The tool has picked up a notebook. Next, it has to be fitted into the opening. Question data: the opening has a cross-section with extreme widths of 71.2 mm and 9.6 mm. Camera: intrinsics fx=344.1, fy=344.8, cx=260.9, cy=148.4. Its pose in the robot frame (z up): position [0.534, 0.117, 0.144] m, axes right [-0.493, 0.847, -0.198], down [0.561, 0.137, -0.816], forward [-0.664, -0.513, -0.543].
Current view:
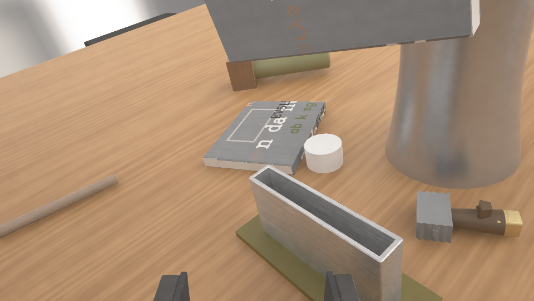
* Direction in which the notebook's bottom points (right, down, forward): [0.34, 0.80, 0.49]
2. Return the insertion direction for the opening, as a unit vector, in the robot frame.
[0.00, 0.00, -1.00]
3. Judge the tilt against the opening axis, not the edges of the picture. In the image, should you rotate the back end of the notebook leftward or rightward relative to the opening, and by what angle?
Rightward, 8.6°
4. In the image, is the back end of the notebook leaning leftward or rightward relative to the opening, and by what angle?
Leftward, 8.6°
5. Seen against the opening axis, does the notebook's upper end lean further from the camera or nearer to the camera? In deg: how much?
1.5 deg further
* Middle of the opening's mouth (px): (313, 203)
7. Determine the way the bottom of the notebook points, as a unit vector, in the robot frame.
[-0.04, 0.15, -0.99]
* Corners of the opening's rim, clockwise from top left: (253, 176), (268, 167), (395, 238), (379, 255)
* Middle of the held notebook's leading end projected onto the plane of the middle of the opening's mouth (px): (345, 225)
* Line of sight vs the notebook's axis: 72.3 deg
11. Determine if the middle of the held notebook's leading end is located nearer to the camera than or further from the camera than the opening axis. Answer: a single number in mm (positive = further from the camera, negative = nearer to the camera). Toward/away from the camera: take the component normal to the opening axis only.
-14.1
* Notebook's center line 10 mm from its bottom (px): (318, 11)
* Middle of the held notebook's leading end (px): (328, 47)
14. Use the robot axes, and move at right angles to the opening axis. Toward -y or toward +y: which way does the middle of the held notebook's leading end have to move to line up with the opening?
-y
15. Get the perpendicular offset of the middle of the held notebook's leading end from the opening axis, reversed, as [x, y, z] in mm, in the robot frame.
[-7.6, -16.5, 0.0]
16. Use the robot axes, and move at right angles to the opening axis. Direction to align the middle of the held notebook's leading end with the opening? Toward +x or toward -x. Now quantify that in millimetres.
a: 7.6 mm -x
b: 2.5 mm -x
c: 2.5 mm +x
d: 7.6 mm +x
a
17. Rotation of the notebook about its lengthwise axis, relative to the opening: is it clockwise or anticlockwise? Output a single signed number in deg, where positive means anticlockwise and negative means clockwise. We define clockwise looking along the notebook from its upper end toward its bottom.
13.4
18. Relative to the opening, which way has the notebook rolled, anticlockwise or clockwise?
Anticlockwise
